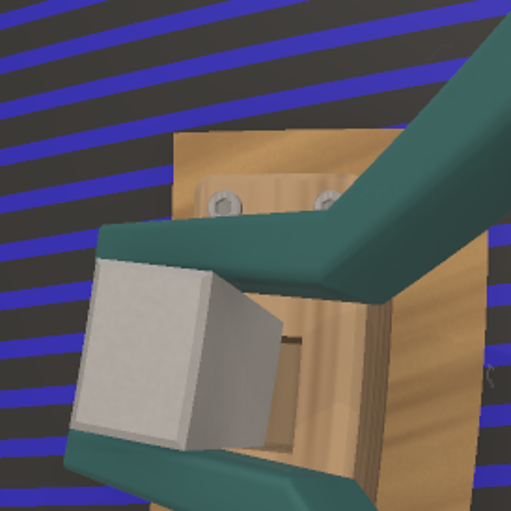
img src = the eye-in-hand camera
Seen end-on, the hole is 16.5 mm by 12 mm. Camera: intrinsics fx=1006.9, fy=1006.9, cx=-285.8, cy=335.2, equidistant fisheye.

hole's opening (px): (258, 392)
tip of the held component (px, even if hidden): (234, 377)
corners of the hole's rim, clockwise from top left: (223, 332), (302, 337), (292, 454), (214, 446)
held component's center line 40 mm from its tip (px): (152, 355)
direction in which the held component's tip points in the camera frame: [0.65, 0.09, 0.75]
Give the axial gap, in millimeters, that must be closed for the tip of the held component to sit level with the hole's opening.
Can't tell exactly from nearly end-on: probably 3 to 19 mm. A side view would help.
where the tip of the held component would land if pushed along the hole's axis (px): (259, 380)
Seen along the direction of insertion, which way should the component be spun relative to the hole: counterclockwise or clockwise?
It should be spun counterclockwise.
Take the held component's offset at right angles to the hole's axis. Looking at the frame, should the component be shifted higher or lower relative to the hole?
Lower
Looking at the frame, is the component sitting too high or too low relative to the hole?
Too high
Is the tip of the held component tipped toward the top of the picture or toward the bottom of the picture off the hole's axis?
down
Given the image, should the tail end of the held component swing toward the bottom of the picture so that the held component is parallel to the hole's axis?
yes
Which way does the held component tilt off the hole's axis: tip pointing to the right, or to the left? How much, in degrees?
left, 2 degrees
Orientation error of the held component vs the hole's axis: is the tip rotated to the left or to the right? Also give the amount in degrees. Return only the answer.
left, 2 degrees
